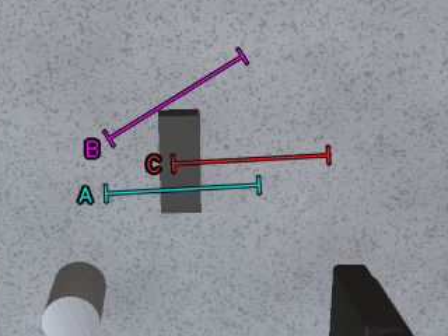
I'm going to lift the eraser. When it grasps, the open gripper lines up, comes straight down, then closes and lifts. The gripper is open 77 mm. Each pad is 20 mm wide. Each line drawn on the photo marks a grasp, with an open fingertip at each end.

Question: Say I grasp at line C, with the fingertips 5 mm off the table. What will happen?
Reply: A finger hits the eraser on the way in.
